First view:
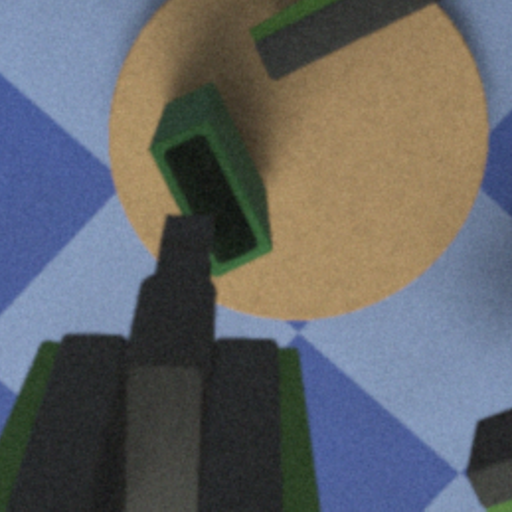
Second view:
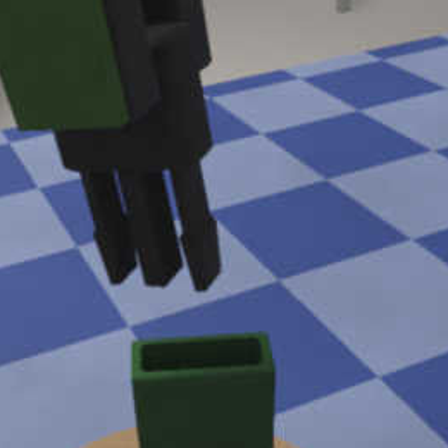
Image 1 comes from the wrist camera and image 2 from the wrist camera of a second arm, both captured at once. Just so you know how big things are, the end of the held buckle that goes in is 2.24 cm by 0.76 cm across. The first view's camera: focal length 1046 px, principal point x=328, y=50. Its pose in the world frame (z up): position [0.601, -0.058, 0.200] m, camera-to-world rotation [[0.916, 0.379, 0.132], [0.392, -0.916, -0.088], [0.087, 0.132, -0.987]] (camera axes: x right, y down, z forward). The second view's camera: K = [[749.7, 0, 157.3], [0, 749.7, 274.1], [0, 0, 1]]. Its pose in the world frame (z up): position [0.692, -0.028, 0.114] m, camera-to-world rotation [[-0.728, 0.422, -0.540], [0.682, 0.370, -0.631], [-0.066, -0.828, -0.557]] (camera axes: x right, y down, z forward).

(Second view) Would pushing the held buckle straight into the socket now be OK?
Not yet. Swing the held buckle's tail end 8 degrees right and 5 degrees towards the camera, pivoting on its tip. Turn it 28 degrees counterclockwise, as seen from its tail end. Move the held buckle 5.8 mm right and 6.6 mm towards the camera. Then slide it straight in.
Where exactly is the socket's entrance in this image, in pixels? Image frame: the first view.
x=211, y=199
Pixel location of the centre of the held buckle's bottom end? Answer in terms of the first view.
x=187, y=271
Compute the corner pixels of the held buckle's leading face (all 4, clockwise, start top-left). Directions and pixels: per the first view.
x=165, y=213, x=213, y=215, x=209, y=326, x=162, y=325
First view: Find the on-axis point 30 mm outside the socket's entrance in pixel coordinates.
x=206, y=256
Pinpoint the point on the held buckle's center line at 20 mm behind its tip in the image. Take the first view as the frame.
x=178, y=340
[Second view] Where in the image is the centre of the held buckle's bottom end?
x=165, y=277
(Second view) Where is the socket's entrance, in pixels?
x=201, y=354
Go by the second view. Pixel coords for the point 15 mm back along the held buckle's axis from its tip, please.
x=147, y=204
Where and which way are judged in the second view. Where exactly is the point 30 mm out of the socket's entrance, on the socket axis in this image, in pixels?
x=195, y=214
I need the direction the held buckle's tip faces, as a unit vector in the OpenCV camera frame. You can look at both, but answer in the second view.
[0.21, 0.86, 0.47]
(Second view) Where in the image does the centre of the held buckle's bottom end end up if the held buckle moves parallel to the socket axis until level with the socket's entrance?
x=169, y=333
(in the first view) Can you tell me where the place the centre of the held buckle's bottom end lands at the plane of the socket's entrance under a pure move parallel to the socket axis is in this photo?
x=191, y=245
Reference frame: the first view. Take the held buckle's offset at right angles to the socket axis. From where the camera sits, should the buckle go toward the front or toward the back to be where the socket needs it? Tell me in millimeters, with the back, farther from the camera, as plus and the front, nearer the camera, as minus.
-8.4 mm
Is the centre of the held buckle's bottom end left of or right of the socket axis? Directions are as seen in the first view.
left
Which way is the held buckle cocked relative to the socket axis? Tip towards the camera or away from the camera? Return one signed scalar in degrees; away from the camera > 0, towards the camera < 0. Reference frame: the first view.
-10
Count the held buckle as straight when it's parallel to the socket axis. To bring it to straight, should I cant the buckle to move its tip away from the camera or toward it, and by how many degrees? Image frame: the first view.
Tip away from the camera, 10°
